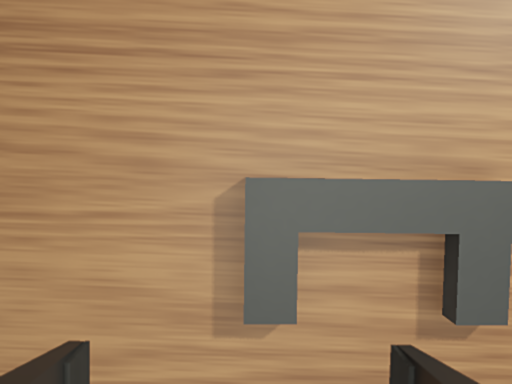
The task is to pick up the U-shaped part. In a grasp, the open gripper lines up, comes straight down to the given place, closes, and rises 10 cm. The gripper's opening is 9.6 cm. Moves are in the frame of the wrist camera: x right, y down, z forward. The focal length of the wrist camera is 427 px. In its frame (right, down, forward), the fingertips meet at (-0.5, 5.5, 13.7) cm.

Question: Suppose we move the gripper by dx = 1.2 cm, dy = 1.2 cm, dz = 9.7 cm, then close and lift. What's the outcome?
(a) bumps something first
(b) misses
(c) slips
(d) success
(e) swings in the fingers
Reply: d
